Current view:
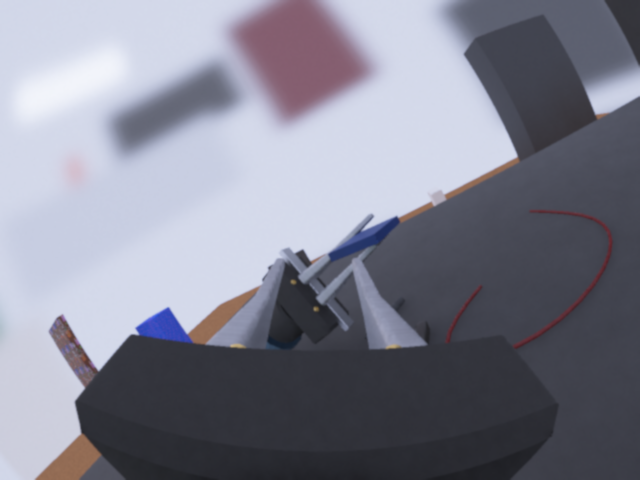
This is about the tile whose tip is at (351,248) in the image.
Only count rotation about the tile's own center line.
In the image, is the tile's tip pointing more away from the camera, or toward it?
toward
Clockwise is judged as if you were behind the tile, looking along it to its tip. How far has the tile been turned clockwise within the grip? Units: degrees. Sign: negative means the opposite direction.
-21
